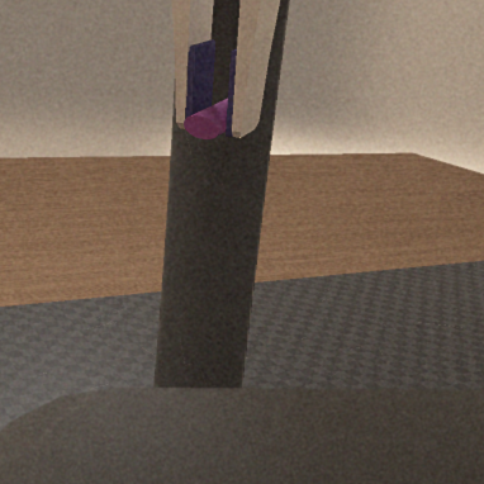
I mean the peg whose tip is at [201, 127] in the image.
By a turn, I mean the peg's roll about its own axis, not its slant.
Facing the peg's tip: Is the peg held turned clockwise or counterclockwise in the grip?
clockwise

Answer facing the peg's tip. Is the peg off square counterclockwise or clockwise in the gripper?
clockwise

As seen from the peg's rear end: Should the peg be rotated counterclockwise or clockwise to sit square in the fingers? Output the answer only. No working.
clockwise
